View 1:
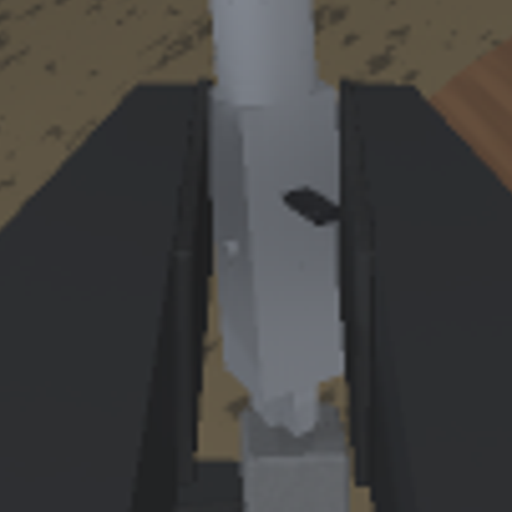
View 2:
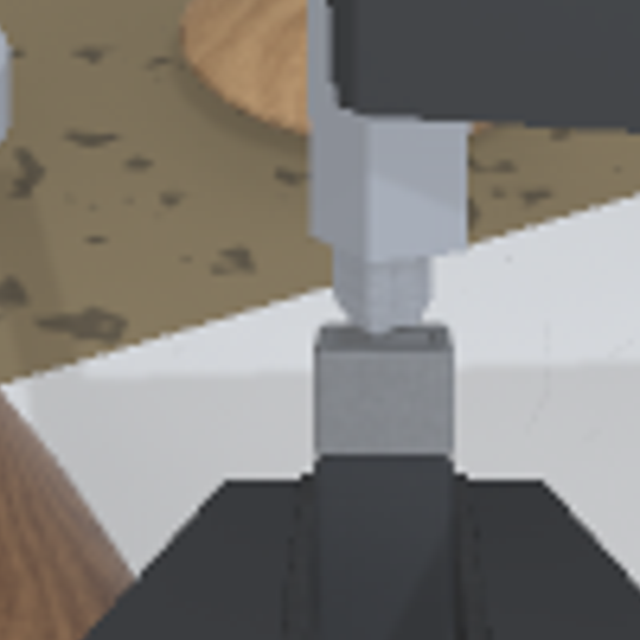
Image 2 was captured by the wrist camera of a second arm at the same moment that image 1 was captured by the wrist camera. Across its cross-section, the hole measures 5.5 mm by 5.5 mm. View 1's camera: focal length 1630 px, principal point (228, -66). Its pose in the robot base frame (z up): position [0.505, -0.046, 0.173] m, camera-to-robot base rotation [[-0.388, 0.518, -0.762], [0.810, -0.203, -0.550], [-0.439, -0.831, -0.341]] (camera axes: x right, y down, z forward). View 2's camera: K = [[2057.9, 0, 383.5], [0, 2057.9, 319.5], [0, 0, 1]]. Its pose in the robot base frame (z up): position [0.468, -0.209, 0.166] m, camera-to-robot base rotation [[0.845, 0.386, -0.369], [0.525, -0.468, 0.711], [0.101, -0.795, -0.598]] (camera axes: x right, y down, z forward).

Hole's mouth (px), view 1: (292, 430)
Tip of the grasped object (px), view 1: (292, 424)
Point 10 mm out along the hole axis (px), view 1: (290, 319)
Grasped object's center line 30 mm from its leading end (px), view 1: (267, 78)
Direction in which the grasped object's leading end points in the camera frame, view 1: [0.08, 0.96, 0.25]
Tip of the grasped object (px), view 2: (386, 325)
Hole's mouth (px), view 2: (384, 336)
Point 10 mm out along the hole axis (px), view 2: (384, 169)
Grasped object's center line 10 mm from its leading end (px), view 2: (387, 159)
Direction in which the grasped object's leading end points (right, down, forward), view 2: [0.00, 0.97, 0.25]
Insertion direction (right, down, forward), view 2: [0.00, 0.98, 0.21]
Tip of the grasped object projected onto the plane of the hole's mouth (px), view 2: (386, 336)
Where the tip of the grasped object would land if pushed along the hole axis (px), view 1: (292, 431)

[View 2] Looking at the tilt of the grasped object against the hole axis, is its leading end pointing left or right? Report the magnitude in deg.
0°

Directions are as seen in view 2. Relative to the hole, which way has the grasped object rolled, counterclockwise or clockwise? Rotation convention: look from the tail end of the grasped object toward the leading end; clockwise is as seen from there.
Counterclockwise
